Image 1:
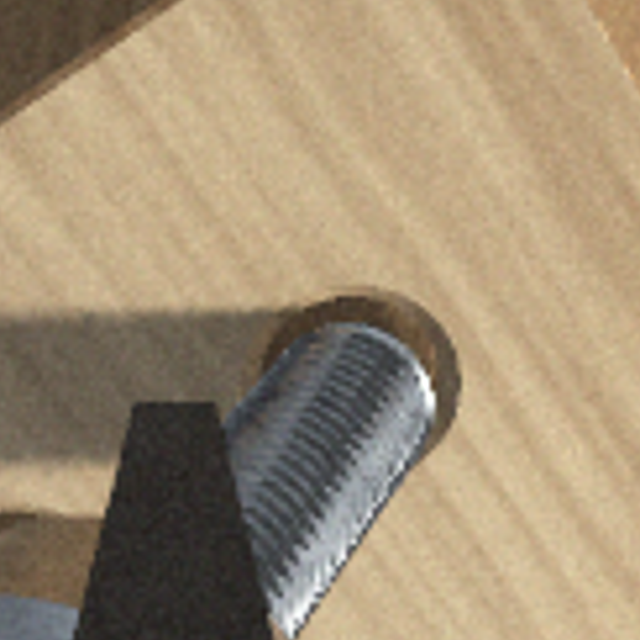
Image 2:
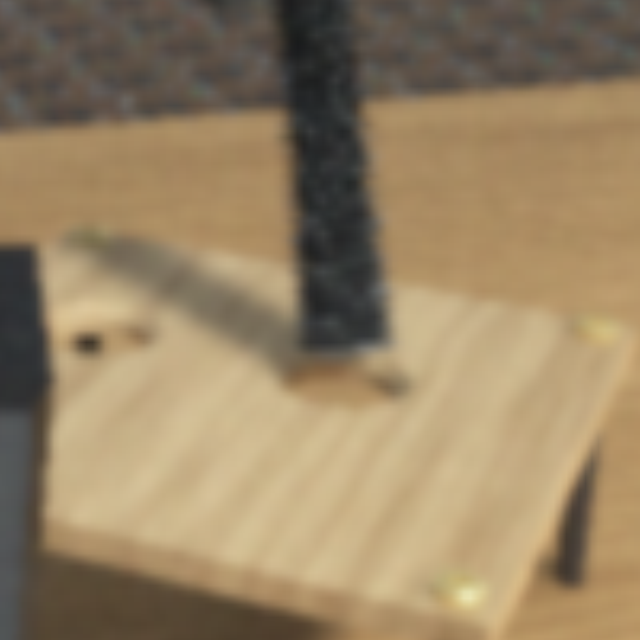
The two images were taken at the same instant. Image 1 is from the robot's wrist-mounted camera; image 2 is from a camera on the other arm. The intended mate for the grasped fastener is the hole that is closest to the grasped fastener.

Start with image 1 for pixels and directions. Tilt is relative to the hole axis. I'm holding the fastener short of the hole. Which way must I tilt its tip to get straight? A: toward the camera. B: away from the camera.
A

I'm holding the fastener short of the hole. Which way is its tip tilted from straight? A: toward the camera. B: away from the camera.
B

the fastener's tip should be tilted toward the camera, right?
yes

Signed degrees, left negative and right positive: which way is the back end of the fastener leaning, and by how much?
-19°

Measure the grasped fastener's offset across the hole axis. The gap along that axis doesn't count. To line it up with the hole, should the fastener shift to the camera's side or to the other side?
the other side
